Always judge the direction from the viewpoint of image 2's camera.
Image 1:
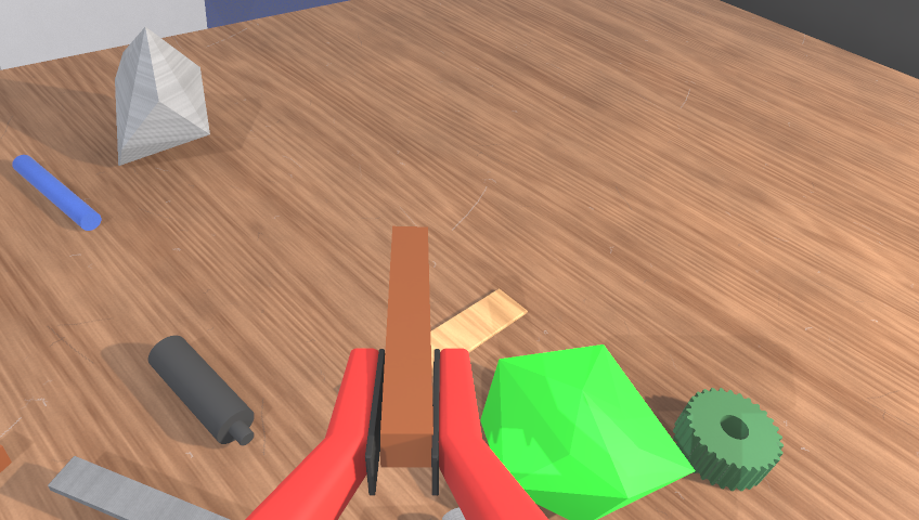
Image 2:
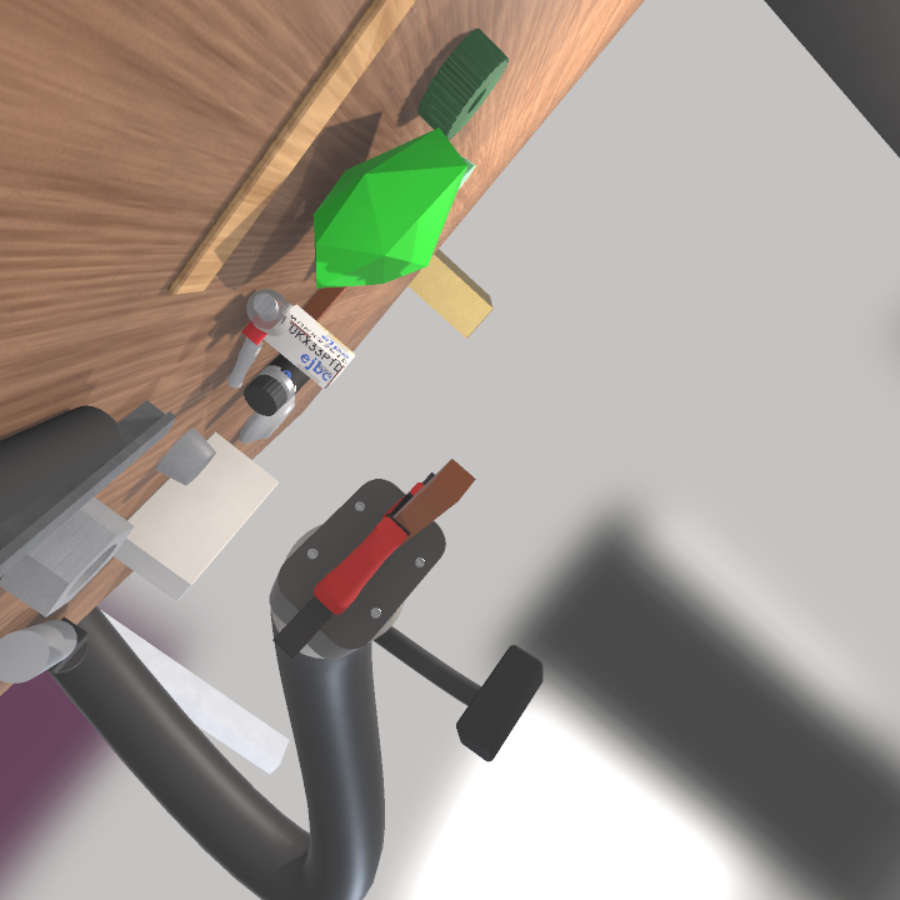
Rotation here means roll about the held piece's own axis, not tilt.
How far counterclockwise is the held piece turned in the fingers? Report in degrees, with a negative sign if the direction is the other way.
3

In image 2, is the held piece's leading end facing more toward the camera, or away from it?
Toward

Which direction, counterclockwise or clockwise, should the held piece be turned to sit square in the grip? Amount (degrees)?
Clockwise, 3°
